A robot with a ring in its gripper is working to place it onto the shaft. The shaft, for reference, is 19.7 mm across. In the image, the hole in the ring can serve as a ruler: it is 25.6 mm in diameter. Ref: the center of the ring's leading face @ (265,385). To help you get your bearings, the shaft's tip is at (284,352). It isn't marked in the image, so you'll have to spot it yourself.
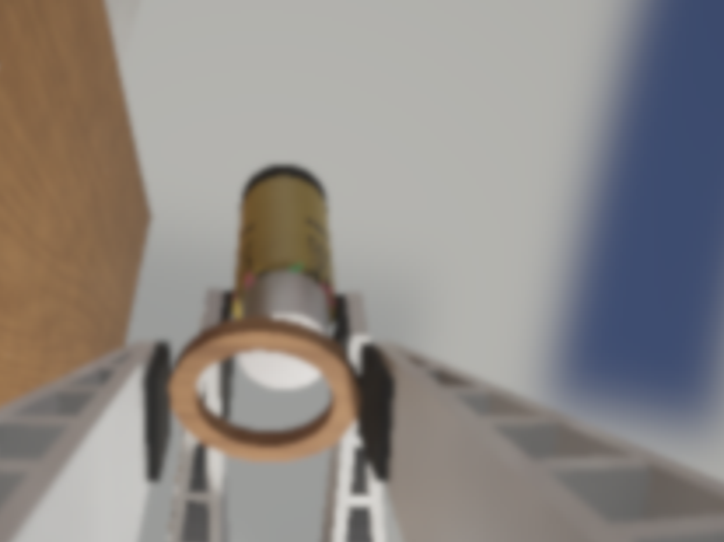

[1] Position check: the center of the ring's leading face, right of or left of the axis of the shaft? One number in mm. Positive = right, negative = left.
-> -4
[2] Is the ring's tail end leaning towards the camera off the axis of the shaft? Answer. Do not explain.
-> No
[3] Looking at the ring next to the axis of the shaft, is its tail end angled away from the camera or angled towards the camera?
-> Away
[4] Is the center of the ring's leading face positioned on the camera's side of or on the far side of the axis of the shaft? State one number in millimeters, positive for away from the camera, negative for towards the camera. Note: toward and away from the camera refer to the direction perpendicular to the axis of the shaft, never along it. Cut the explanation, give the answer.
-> -9
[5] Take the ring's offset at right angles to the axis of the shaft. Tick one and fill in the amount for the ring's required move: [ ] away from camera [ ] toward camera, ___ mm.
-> Away from camera, 9 mm
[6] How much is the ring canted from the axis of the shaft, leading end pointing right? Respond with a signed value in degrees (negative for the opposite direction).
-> 2
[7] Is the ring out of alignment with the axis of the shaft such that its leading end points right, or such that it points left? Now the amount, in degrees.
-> Right, 2°
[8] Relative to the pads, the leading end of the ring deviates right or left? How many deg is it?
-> Can't tell exactly from this view: probably between 6° left and 29° right. I'd look again from closer, or from another side.
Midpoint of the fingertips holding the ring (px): (264,387)
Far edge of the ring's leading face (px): (266,445)
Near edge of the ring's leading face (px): (264,315)
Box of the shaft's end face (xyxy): [238, 314, 330, 388]
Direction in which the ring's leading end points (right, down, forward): [0.06, -0.67, 0.74]
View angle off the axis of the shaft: 36°
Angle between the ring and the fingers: 30°
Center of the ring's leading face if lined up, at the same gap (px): (284,421)
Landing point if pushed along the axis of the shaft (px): (267,318)
